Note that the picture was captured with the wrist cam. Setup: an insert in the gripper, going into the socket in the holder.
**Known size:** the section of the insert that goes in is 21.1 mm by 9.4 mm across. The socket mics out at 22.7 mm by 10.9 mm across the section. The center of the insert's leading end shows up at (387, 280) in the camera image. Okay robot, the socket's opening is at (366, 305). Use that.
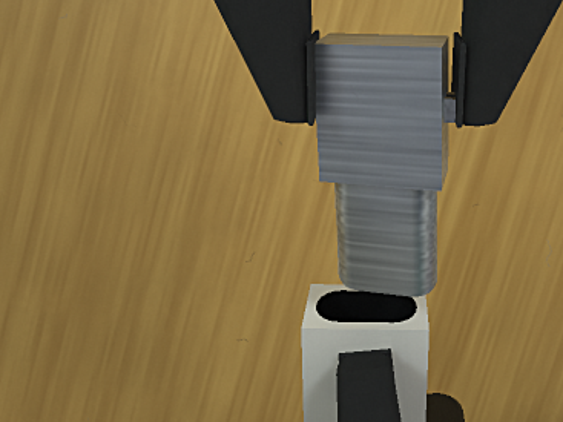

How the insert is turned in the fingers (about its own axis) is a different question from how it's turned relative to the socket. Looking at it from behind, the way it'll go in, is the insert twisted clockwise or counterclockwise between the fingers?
clockwise
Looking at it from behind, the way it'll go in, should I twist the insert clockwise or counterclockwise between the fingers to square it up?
counterclockwise
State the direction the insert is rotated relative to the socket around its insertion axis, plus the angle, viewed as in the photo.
clockwise, 12°
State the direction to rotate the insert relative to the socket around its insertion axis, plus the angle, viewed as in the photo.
counterclockwise, 12°
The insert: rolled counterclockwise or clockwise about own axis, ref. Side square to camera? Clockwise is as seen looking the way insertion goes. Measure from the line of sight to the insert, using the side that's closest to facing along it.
Clockwise
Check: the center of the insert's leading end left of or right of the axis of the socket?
Right
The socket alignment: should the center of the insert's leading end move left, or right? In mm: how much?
Left, 4.5 mm
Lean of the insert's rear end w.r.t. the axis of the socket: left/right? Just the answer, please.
Left
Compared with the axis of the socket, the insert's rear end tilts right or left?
Left
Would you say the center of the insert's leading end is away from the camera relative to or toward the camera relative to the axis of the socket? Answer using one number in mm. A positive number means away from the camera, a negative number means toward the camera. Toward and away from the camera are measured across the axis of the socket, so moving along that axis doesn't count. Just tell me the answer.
-4.9
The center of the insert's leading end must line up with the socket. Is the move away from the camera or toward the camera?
Away
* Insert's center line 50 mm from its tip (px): (382, 50)
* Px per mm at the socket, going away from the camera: 2.9
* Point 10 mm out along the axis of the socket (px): (366, 266)
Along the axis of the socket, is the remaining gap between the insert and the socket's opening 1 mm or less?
No
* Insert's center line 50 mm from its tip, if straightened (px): (391, 50)
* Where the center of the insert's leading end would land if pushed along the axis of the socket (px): (386, 320)
